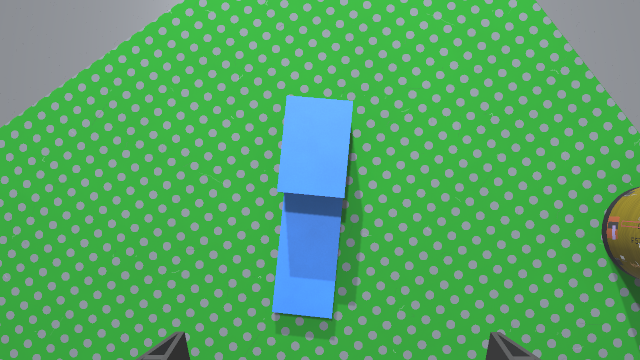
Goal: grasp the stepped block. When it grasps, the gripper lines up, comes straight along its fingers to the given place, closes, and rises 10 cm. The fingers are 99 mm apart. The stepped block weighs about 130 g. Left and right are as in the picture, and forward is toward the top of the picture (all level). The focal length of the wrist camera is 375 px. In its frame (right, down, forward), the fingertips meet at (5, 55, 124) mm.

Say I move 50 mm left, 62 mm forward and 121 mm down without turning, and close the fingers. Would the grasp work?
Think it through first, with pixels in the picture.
Open fingertips: (186, 182) and (333, 180)
Their height above the table: 23 mm
Way in: a finger hits the stepped block at (338, 197).
Answer: No.

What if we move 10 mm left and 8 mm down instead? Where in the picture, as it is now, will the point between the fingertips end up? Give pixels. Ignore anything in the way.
(307, 337)

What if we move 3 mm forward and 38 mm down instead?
(334, 306)

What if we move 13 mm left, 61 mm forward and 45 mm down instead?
(306, 174)

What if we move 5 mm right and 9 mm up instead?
(351, 359)

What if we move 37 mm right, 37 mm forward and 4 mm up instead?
(450, 234)

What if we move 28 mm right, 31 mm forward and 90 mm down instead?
(383, 232)
